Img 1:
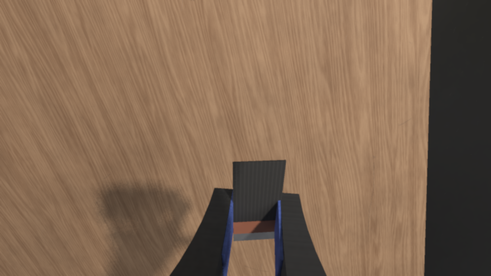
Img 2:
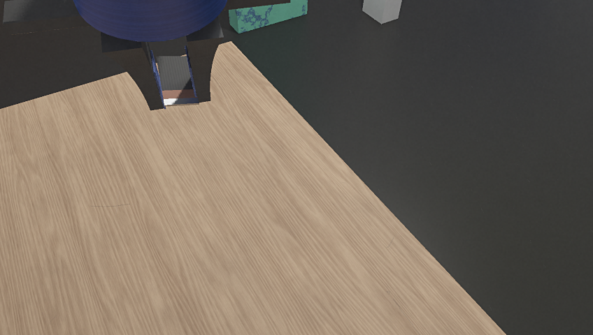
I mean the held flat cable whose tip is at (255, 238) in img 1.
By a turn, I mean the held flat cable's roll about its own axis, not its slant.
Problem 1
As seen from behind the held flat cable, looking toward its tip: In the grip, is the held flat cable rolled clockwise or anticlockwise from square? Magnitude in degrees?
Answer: anticlockwise, 9.5°

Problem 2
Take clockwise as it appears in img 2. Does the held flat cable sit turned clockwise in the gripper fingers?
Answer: yes

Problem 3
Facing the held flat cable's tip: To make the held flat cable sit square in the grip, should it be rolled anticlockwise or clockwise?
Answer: anticlockwise
